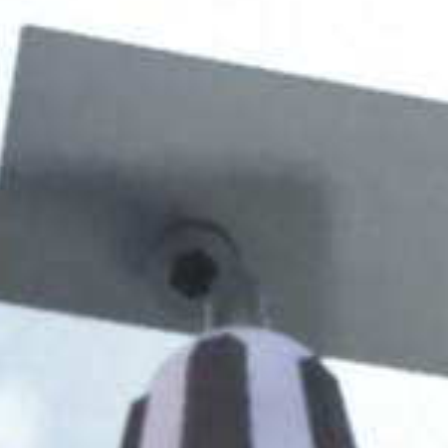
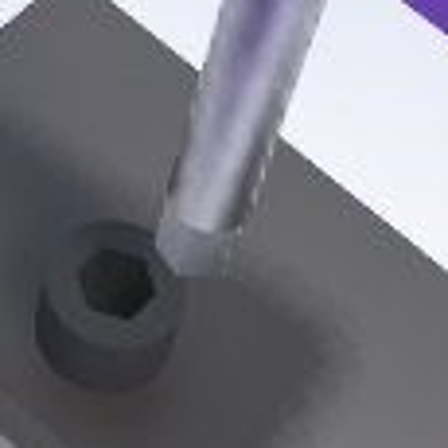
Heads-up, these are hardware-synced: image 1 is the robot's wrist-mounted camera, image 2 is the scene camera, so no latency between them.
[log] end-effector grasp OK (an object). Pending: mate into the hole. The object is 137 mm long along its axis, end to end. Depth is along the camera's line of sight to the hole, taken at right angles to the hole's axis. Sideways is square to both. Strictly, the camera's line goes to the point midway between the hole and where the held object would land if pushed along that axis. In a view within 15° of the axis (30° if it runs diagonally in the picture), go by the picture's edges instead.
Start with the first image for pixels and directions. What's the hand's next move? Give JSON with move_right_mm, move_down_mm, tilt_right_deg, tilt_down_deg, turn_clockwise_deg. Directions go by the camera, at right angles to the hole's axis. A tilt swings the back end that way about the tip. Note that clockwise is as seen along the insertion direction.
{"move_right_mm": -6.3, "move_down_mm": 0.3, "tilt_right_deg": 0, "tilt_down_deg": 0, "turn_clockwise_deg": 17}
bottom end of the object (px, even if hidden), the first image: x=235, y=291
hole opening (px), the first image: x=194, y=274
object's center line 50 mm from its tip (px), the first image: x=239, y=378
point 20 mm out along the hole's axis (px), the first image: x=191, y=301
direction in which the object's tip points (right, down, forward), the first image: [-0.05, -0.21, 0.98]
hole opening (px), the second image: x=116, y=283
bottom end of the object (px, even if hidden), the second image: x=193, y=246
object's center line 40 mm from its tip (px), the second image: x=269, y=12
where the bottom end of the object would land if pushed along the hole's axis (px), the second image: x=171, y=314
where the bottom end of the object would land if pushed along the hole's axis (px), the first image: x=234, y=272
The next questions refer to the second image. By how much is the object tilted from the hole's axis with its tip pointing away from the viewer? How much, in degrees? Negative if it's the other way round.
0
